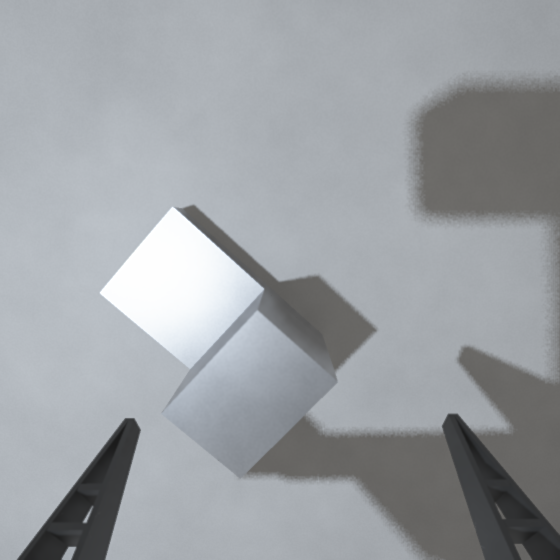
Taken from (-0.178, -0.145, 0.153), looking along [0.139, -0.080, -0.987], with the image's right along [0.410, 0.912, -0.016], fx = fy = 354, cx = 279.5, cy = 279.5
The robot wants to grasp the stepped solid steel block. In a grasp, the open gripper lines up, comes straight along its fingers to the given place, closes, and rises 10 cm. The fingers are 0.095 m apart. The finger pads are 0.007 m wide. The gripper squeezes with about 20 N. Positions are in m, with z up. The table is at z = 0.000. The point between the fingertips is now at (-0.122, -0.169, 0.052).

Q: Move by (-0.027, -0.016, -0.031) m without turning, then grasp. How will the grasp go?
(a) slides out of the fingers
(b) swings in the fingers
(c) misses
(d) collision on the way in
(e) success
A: e

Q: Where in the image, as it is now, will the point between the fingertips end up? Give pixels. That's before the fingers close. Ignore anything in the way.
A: (221, 334)
